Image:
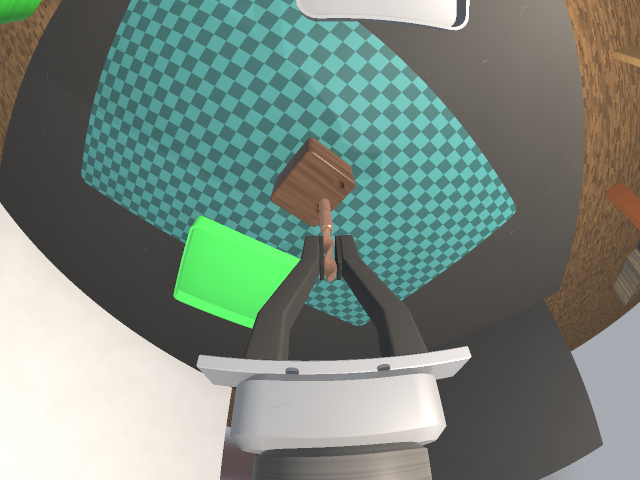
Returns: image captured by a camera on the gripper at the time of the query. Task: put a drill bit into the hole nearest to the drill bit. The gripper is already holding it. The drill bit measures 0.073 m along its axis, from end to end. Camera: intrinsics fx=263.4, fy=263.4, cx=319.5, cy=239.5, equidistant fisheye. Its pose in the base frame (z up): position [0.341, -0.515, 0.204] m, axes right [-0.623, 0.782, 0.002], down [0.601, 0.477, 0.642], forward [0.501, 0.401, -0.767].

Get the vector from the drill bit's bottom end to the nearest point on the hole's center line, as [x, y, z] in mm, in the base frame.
[8.9, 0.0, 0.0]
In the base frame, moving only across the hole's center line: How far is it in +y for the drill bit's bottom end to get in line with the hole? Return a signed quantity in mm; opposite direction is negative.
0.0
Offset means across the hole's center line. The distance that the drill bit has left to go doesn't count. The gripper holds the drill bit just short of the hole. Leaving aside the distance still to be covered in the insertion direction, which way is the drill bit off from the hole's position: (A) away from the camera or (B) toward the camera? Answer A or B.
B
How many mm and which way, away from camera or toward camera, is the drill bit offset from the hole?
7.0 mm toward the camera.
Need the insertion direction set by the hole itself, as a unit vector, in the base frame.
[0.00, 0.00, -1.00]
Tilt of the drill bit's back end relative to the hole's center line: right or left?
right
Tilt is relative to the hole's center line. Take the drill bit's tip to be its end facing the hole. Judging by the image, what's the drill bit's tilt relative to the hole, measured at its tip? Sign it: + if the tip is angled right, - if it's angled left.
-2.5°
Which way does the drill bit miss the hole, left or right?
right
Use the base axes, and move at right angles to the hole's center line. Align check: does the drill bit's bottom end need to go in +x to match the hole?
yes
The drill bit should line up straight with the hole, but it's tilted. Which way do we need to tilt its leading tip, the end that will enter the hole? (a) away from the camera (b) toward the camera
a
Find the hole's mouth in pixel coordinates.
[316, 208]
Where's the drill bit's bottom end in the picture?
[324, 202]
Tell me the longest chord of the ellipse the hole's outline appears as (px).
11 px
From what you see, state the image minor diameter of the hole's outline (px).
9 px
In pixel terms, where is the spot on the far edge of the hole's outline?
[316, 212]
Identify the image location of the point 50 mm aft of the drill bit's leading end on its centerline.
[328, 248]
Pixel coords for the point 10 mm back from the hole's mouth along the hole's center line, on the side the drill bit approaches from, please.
[316, 215]
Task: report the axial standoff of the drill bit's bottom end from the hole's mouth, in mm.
2.4 mm
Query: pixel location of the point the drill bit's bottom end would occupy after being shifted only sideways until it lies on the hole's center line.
[316, 210]
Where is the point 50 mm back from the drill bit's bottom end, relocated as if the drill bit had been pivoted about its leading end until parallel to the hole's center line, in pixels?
[325, 246]
